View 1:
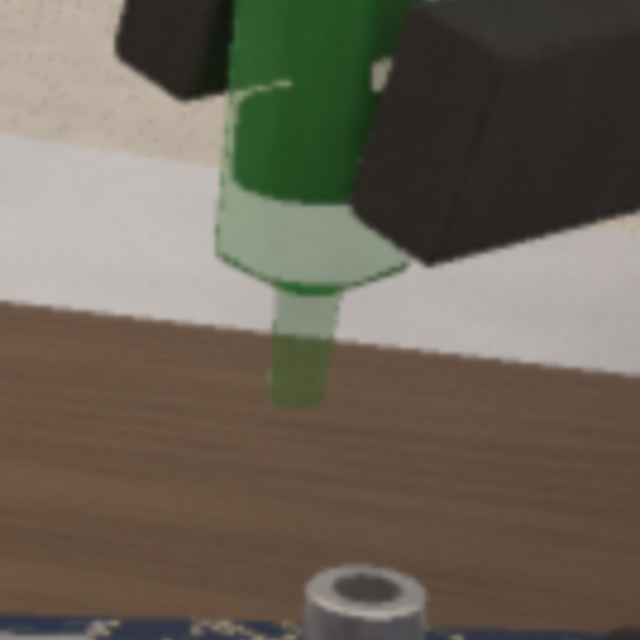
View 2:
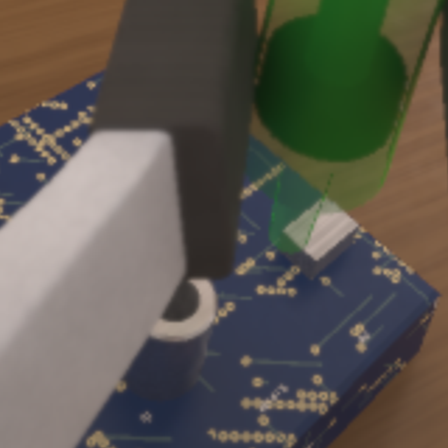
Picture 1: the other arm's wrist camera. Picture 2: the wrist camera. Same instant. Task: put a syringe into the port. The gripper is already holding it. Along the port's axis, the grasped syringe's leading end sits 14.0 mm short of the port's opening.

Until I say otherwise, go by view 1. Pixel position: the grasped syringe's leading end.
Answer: (296, 400)
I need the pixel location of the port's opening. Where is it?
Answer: (367, 588)
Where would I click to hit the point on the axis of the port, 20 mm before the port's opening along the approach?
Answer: (394, 372)
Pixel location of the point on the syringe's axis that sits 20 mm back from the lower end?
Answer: (320, 178)
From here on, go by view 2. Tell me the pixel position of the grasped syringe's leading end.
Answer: (288, 235)
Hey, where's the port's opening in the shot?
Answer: (174, 298)
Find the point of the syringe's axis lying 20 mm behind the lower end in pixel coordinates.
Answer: (325, 105)
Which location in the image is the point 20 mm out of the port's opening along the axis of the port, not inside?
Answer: (200, 179)
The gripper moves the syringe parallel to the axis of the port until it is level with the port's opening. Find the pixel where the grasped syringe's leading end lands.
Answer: (266, 315)
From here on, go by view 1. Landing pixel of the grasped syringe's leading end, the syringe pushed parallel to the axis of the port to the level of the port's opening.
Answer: (280, 545)
